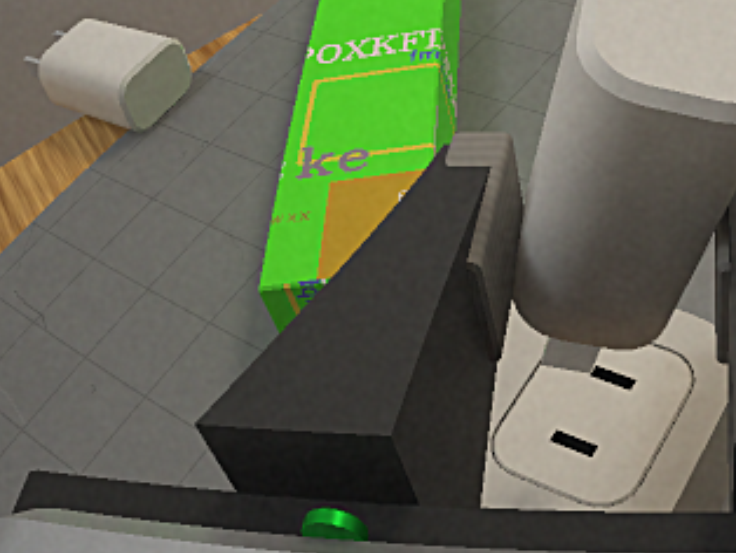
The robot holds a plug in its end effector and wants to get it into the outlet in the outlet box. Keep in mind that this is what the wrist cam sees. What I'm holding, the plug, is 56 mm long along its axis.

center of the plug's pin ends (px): [570, 323]
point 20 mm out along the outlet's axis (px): [578, 325]
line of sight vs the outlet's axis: 34°
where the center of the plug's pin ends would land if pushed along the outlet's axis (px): [588, 417]

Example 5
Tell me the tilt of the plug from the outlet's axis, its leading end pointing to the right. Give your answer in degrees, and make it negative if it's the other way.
-15

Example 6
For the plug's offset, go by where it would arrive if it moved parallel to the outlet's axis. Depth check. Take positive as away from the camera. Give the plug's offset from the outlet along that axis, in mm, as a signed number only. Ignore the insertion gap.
-1

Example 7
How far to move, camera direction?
1 mm away from the camera.

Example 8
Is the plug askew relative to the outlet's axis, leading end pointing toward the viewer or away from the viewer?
away

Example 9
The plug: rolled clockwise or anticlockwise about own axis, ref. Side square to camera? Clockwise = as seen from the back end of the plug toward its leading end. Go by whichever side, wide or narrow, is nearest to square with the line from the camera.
anticlockwise

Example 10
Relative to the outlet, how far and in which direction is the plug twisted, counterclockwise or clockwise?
It's twisted 23° counterclockwise.
